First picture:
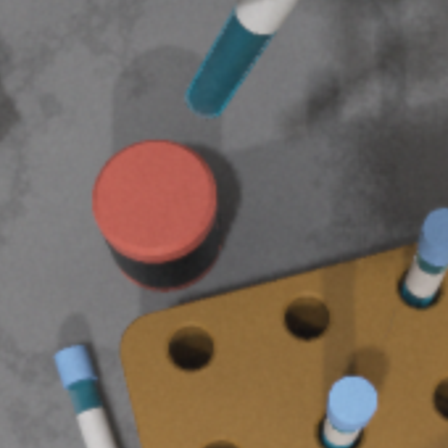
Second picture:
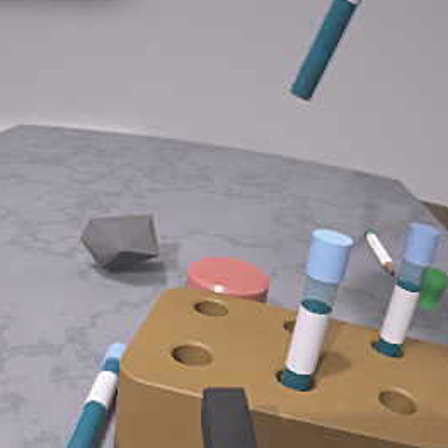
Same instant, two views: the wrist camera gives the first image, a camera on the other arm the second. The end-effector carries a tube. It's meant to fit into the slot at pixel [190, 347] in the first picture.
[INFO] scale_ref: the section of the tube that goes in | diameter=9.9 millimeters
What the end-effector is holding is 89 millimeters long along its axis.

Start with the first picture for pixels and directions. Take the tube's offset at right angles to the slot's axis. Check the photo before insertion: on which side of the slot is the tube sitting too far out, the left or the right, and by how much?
The right, 17.3 mm

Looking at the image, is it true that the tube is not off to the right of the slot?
No

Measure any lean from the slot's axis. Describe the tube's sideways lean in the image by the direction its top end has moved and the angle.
Right, 17.1°

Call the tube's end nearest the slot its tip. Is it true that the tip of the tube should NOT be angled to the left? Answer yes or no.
yes

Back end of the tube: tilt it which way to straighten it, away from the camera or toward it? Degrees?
Away from the camera, 6.7°

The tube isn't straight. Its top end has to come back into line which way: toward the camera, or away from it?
away

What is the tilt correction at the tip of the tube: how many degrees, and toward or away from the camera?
6.7° toward the camera

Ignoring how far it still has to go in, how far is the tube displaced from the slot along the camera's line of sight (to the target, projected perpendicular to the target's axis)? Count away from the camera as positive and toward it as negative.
+35.7 mm

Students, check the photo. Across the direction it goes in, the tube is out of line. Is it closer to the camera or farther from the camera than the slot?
Farther

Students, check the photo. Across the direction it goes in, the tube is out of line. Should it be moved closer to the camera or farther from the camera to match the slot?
Closer
